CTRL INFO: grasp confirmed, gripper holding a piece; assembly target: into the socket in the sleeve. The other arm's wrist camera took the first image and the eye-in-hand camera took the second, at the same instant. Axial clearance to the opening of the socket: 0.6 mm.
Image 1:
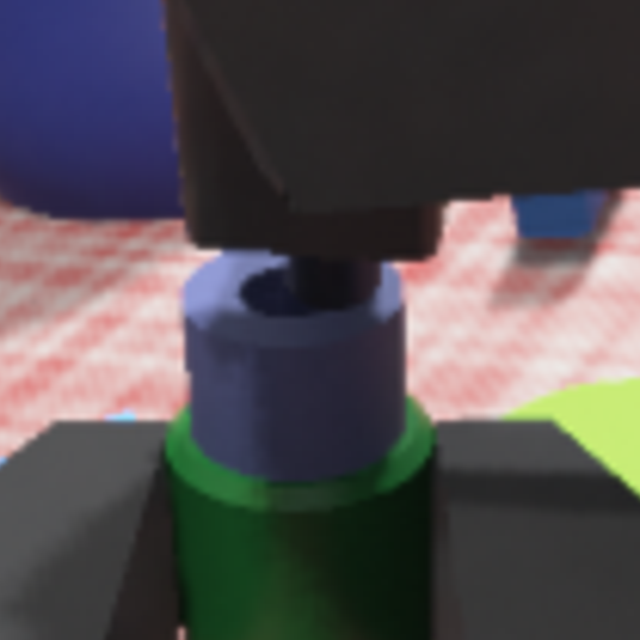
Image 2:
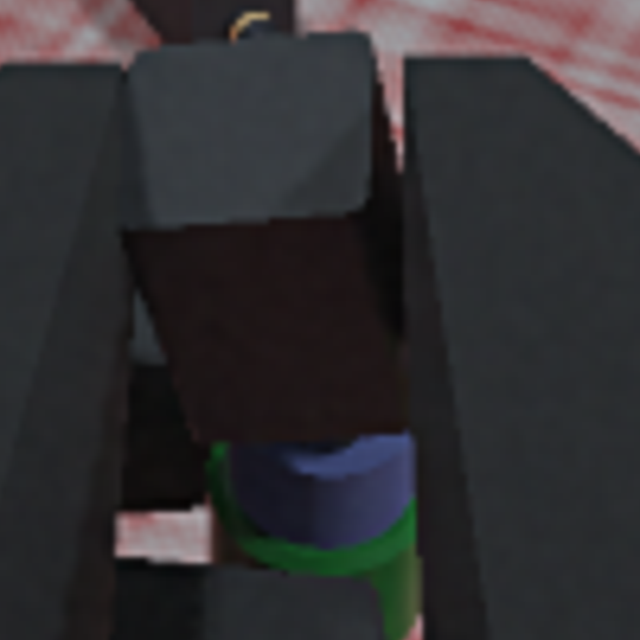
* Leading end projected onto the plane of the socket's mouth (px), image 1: (335, 291)
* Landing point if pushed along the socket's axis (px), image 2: (329, 426)
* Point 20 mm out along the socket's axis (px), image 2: (342, 190)

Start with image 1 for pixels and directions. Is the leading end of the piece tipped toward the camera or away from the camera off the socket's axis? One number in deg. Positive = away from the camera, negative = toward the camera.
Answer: 12

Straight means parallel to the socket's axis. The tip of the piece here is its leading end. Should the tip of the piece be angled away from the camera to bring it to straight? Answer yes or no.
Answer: no
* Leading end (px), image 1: (335, 280)

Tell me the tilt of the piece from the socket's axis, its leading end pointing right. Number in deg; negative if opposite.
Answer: 1
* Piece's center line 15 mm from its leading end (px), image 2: (287, 274)
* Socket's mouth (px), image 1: (292, 290)

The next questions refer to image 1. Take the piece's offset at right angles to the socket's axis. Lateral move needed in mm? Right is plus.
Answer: -2.3 mm

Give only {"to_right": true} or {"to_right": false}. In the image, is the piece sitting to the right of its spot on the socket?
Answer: {"to_right": true}
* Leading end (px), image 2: (330, 420)
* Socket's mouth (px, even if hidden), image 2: (328, 396)
